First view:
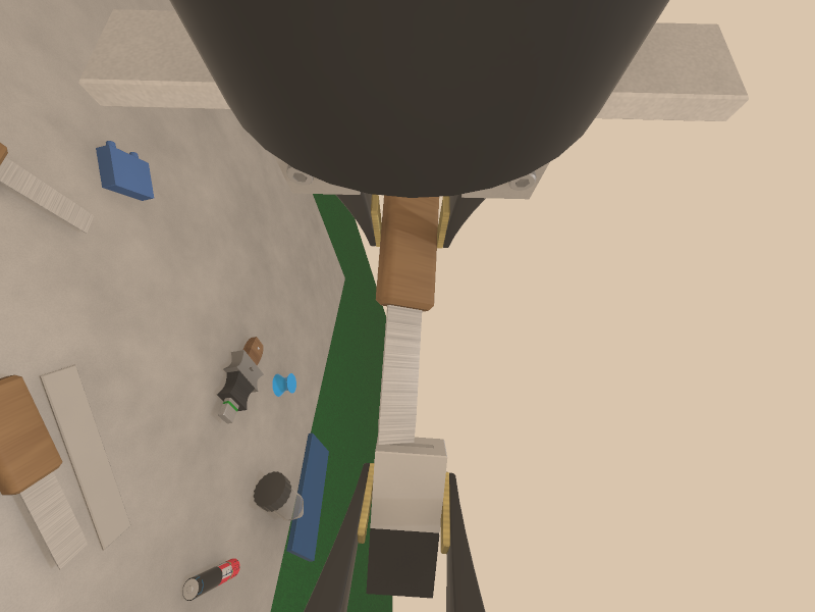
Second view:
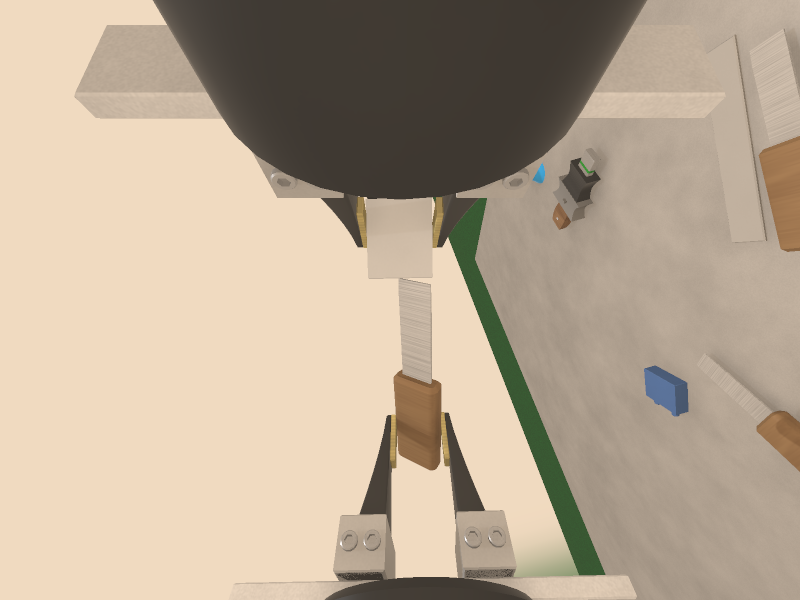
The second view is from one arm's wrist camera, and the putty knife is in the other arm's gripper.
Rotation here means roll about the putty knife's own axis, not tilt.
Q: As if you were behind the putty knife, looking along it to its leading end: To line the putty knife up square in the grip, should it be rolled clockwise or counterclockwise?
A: clockwise
